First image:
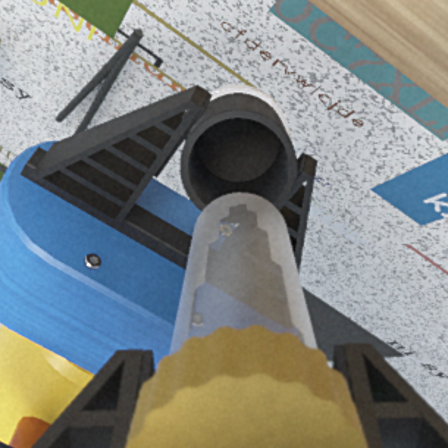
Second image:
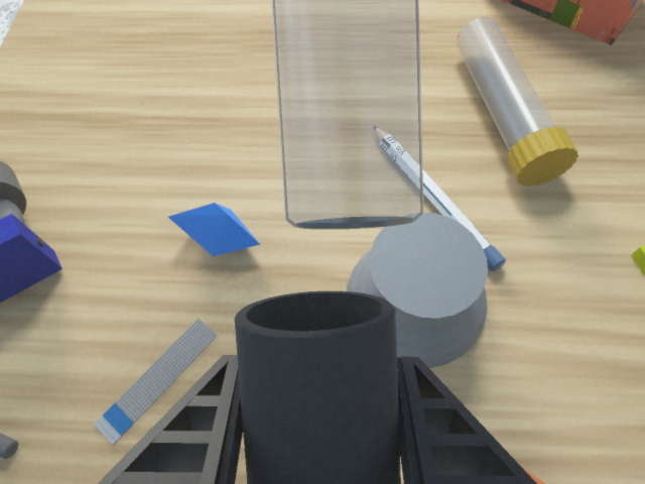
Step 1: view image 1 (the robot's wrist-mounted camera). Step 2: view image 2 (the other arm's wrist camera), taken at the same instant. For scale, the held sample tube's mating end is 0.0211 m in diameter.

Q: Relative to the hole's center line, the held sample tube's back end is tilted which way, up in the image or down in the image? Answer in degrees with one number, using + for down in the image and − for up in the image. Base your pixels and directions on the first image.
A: 0.0
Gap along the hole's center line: 16 mm
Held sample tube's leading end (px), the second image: (354, 222)
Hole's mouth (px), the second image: (314, 309)
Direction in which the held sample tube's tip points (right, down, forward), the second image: [0.05, 0.99, 0.13]
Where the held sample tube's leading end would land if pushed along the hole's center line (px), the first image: (240, 217)
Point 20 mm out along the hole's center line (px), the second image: (308, 197)

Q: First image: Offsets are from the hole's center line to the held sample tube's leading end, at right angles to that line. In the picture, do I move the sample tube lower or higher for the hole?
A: Move it higher in the picture.

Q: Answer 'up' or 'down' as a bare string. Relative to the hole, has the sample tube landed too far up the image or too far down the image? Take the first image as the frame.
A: down
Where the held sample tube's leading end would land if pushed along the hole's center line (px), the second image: (358, 324)

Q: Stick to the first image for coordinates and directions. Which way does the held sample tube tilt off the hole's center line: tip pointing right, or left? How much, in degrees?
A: 0.0°
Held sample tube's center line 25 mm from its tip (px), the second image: (346, 52)
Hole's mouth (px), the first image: (238, 167)
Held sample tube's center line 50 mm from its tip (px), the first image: (242, 333)
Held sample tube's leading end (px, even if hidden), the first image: (240, 237)
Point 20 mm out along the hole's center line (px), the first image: (239, 186)
